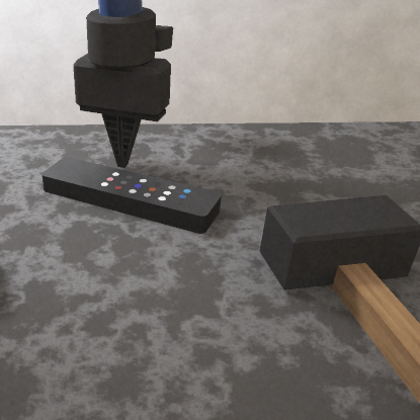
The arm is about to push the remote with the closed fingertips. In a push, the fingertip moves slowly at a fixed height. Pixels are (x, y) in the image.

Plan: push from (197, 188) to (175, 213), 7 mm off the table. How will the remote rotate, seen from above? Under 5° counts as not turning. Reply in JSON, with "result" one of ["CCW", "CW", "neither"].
{"result": "CW"}
